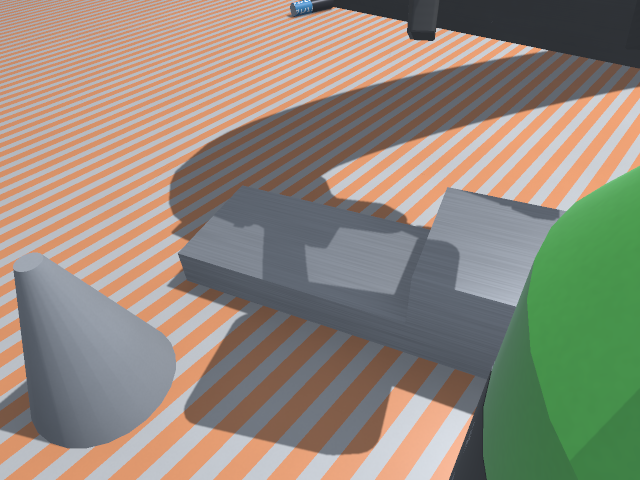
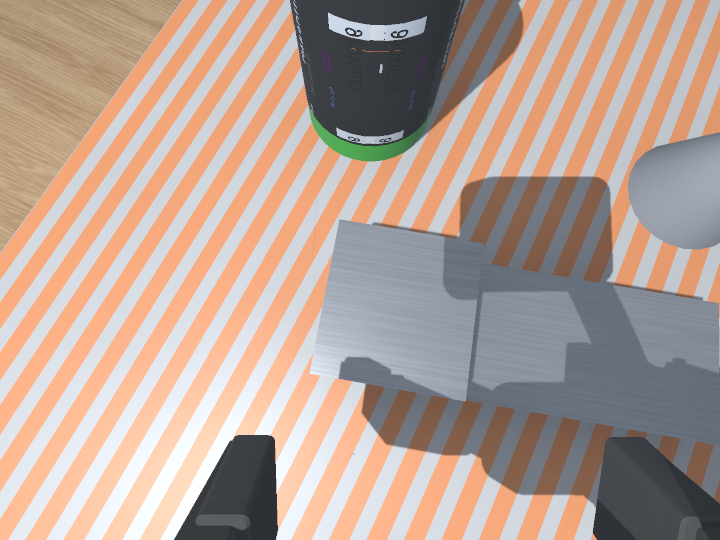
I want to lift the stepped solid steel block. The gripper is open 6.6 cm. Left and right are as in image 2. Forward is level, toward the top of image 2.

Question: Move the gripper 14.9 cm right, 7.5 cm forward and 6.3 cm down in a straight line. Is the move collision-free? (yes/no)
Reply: yes
